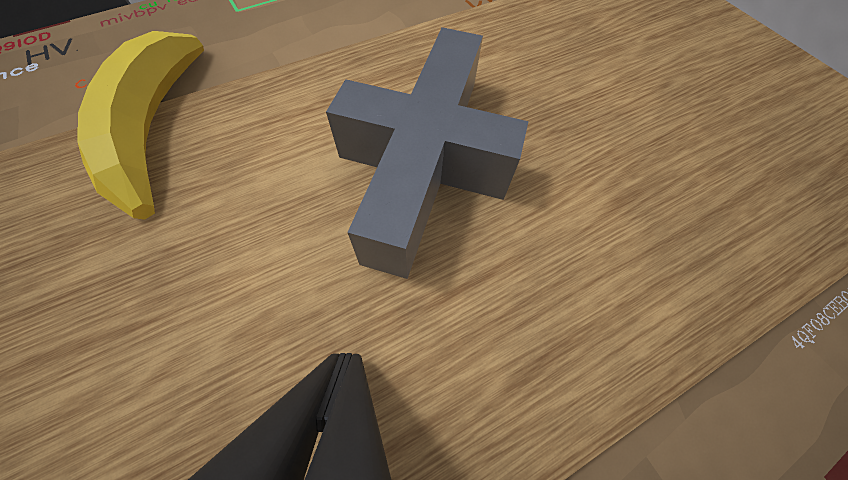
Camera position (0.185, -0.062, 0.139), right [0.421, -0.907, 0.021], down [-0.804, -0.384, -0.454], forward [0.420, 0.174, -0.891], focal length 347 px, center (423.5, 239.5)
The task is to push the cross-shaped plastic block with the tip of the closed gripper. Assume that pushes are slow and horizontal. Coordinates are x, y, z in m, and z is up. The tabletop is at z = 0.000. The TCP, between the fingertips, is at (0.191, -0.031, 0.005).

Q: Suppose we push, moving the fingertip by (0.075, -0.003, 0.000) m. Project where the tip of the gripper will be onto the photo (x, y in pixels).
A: (437, 205)

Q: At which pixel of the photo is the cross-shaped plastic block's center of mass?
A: (426, 140)

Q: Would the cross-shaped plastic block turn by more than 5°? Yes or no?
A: Yes
